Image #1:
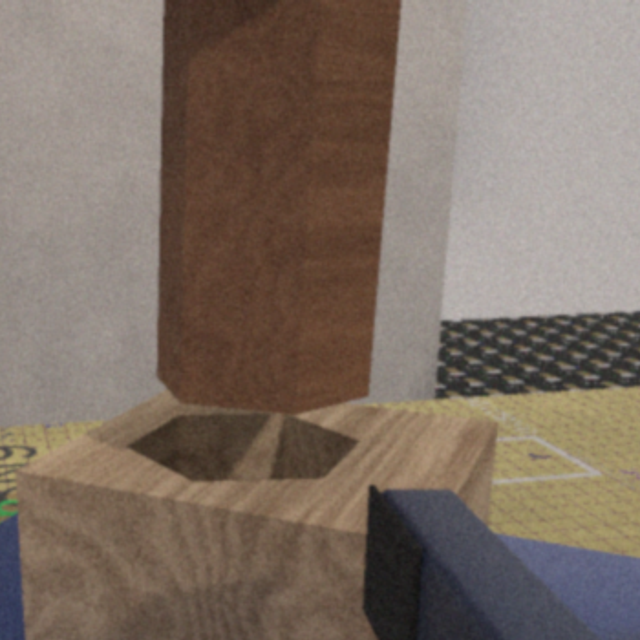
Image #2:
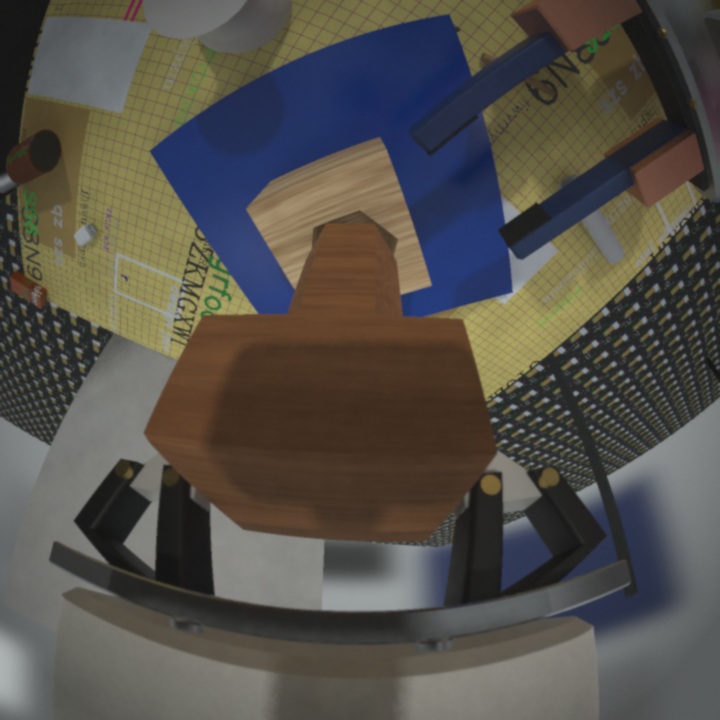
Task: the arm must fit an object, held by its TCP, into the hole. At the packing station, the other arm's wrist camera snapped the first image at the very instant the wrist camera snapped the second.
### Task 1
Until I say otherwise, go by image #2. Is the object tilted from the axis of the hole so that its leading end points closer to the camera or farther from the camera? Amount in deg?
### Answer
0 degrees
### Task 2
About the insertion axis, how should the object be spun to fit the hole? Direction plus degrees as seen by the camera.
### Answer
CCW 21°
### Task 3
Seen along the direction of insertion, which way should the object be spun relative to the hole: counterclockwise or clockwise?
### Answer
It should be spun counterclockwise.
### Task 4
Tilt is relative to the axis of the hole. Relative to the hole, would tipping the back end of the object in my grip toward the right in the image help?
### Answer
Yes
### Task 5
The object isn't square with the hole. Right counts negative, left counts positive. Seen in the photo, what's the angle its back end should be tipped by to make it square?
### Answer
-2°
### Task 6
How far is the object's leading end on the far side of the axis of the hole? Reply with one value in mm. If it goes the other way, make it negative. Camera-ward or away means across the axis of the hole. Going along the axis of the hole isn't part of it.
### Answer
-3.2
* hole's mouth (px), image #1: [243, 443]
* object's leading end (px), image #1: [259, 386]
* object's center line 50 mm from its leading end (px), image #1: [273, 100]
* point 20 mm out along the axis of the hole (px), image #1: [245, 341]
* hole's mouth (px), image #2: [352, 253]
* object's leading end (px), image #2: [350, 259]
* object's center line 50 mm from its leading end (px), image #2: [341, 335]
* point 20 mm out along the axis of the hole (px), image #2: [351, 275]
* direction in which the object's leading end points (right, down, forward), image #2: [0.04, -0.72, 0.69]
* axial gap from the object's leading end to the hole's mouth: 11.9 mm
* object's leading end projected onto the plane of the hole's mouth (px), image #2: [351, 247]
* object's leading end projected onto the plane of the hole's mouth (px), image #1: [257, 447]
